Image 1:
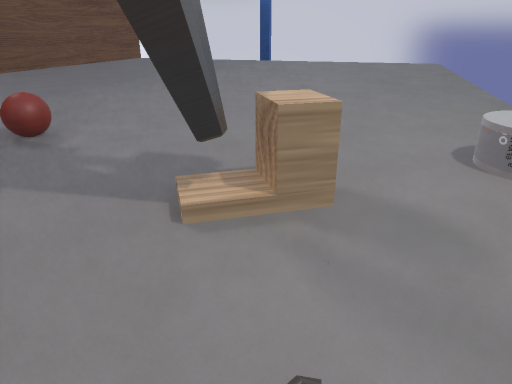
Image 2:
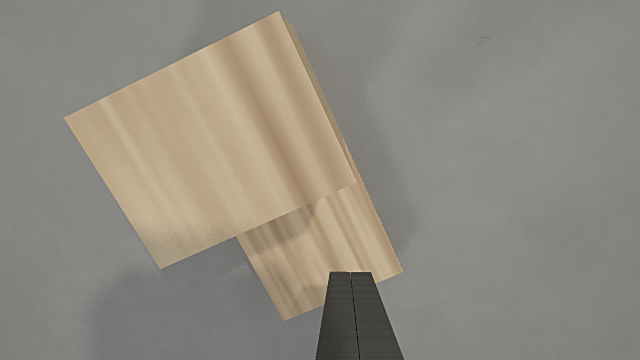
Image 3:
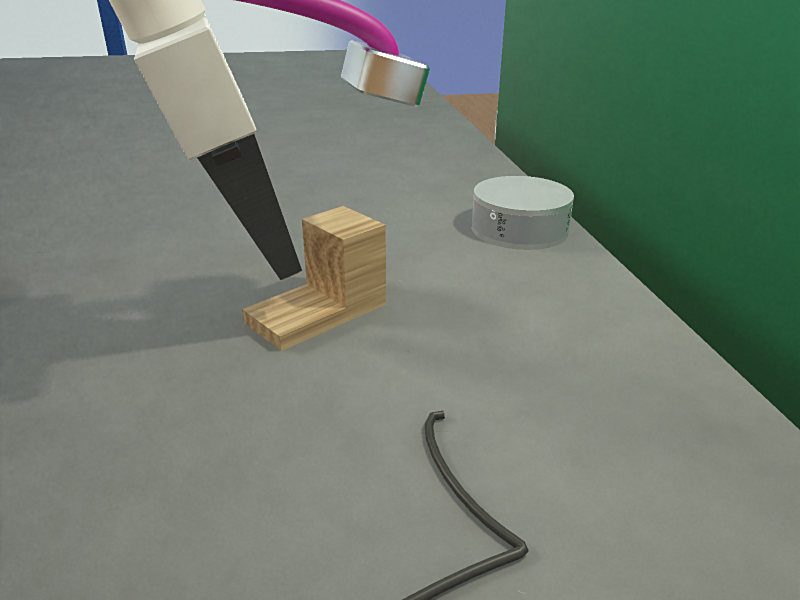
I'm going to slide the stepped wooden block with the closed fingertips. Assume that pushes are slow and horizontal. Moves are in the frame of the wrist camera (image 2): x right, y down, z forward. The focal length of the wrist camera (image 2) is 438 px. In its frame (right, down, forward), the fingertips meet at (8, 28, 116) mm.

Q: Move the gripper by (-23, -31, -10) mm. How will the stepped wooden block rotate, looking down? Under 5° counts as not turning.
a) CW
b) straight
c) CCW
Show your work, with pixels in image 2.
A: The push goes from (348, 287) to (254, 170).
In image 2, it goes mostly up.
The center of mass is at (257, 151). Projected to the push's height, it's at (249, 167).
The push's line passes through the center of mass.
Pushing up, through the center of mass, slides it with almost no turn.
Answer: b
